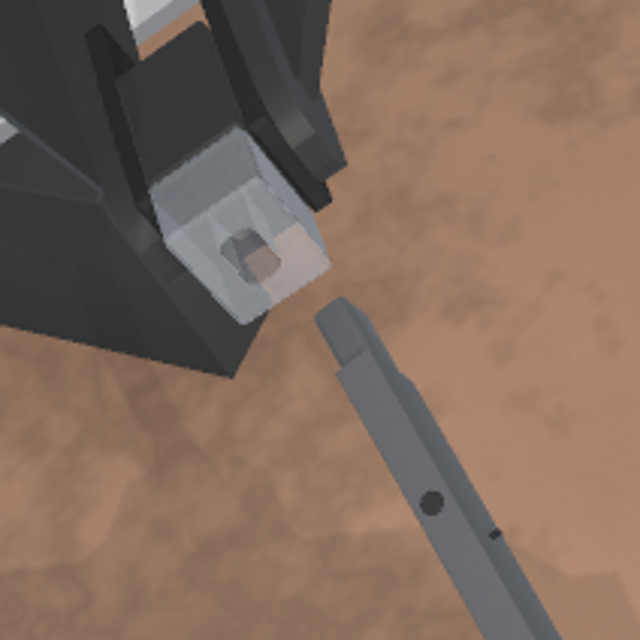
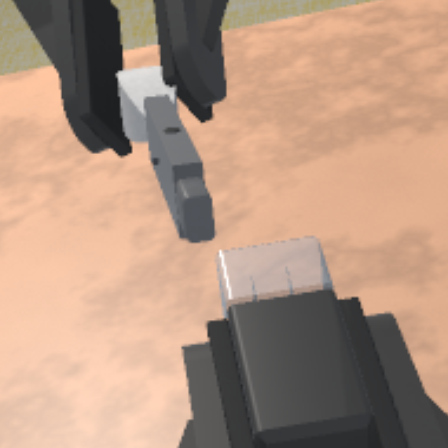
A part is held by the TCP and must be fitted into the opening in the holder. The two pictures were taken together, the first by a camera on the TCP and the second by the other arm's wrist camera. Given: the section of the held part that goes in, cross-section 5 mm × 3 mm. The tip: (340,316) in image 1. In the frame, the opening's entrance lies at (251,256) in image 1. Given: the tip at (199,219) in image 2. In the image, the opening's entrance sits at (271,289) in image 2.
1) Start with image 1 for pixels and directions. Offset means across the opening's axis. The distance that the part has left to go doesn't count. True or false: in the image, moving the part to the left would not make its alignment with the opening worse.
True

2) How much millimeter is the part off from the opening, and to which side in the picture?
5.0 mm to the right

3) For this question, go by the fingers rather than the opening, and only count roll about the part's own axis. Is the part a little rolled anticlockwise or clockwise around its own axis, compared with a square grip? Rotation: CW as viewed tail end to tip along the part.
Anticlockwise

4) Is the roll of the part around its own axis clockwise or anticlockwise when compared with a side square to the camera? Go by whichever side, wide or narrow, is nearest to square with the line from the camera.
Anticlockwise

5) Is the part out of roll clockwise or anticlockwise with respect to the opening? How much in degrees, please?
3.1° anticlockwise

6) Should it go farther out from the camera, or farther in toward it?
Farther out from the camera, 1.6 mm.

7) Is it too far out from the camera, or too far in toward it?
Too far in toward the camera, 1.6 mm.

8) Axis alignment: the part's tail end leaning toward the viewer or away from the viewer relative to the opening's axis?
Away

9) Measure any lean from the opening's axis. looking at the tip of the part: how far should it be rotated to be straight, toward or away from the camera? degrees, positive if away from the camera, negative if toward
+16.7°

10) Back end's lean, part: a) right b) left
a

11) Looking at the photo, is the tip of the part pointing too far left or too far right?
It's pointing too far left.
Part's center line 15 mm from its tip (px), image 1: (427,470)
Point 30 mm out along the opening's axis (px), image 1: (340,511)
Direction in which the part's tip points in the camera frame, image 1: [-0.46, -0.83, 0.32]
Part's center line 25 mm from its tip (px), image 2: (170,153)
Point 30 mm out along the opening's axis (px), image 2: (226,115)
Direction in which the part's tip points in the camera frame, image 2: [0.11, 0.32, -0.94]
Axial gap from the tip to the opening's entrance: 12.3 mm
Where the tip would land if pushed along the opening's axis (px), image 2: (215,297)
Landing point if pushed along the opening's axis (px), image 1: (303,220)

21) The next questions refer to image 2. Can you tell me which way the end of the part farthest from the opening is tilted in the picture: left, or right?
Left
